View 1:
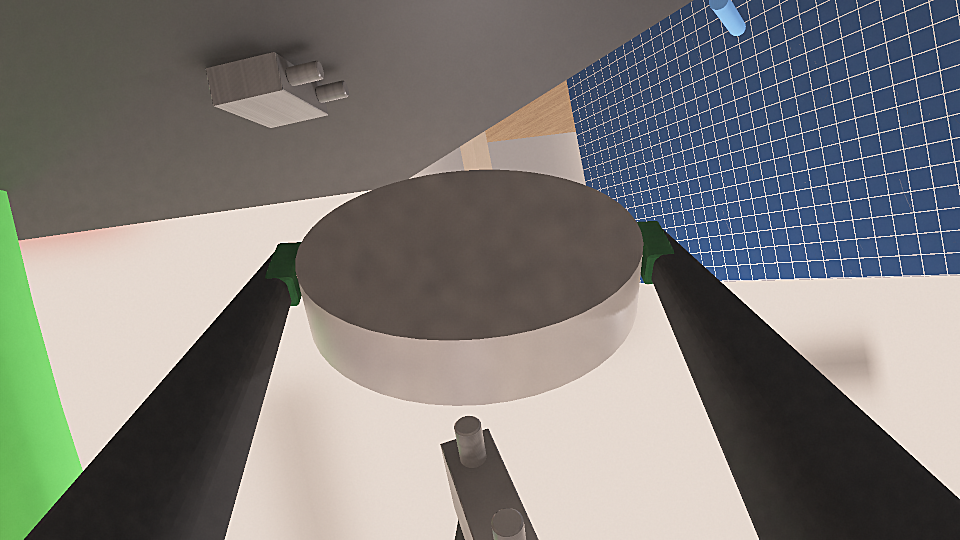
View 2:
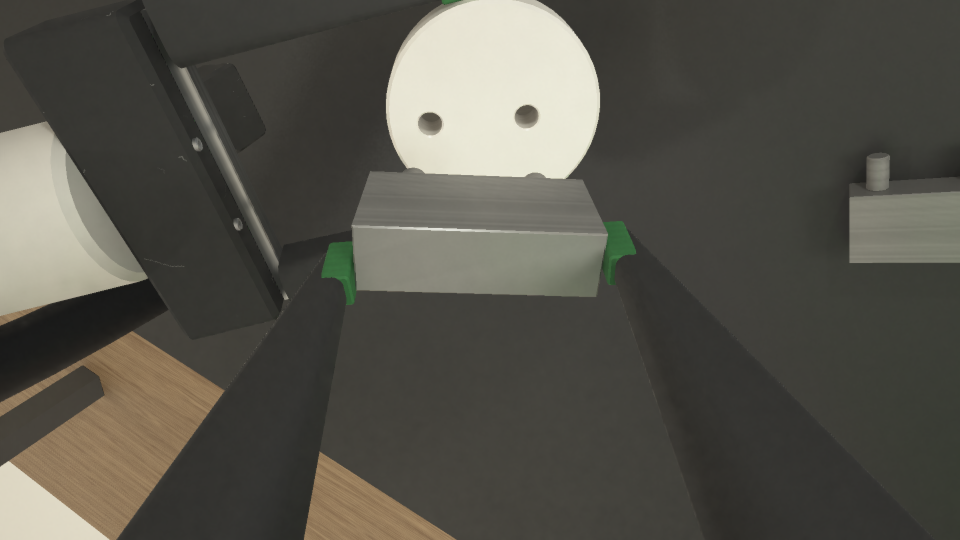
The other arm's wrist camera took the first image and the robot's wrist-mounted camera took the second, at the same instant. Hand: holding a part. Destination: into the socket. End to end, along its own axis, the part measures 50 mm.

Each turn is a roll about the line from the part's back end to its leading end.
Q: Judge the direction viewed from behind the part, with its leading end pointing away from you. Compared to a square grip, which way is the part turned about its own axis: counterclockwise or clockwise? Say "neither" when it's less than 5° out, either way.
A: clockwise
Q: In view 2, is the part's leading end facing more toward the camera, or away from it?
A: away
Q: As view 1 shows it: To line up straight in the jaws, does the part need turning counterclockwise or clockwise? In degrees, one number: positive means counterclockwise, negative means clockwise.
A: -7
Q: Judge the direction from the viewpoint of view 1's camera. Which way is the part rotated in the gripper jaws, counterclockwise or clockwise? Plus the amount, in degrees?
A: 7° counterclockwise
